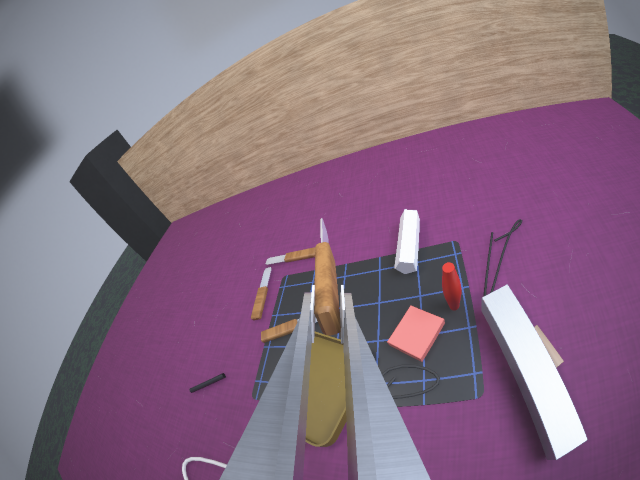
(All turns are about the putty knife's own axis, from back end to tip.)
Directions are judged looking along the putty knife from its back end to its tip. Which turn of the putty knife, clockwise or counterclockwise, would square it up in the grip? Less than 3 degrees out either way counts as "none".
Clockwise
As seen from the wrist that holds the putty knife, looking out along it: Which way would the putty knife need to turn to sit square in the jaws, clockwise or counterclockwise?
Clockwise
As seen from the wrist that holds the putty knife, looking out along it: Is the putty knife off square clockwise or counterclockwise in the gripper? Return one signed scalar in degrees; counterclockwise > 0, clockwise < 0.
16
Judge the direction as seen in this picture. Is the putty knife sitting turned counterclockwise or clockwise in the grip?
Counterclockwise
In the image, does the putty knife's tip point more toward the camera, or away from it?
Away
